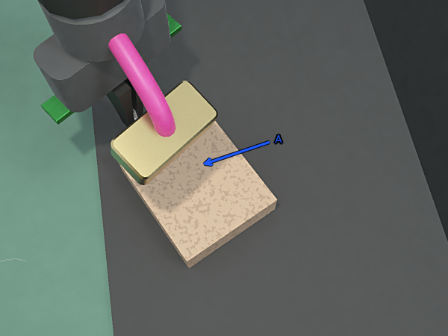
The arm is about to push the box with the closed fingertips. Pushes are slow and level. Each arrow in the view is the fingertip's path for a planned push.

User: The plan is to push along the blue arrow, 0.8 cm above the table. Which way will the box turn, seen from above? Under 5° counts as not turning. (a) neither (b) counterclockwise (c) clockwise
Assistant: b
